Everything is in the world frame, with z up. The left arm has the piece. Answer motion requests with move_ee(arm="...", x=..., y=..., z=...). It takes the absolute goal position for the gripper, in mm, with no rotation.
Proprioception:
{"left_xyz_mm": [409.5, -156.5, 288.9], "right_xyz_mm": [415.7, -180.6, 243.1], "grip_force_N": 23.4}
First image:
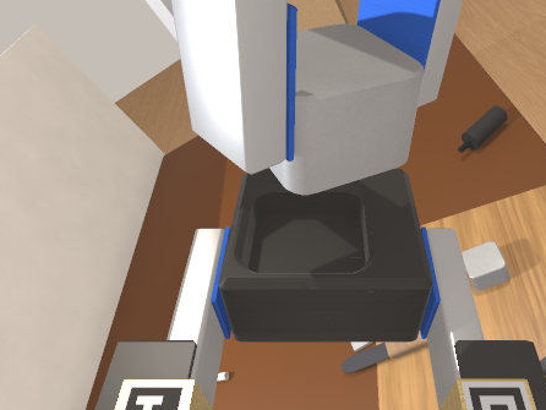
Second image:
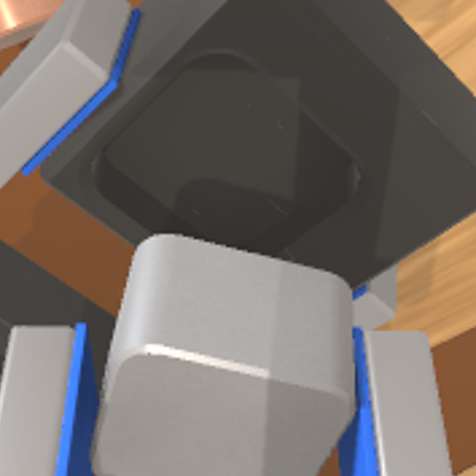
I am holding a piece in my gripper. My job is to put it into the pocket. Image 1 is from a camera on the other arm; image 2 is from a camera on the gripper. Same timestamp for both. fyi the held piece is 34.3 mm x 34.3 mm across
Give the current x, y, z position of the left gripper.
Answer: [409.5, -156.5, 288.9]
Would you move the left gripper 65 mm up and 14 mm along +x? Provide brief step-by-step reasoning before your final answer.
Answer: Now at [409.5, -156.5, 288.9]
Move by [14.0, 0.0, 65.0]
x: 409.5 + 14.0 = 423.5
y: -156.5 + 0.0 = -156.5
z: 288.9 + 65.0 = 353.9
So: move_ee(arm="left", x=423.5, y=-156.5, z=353.9)
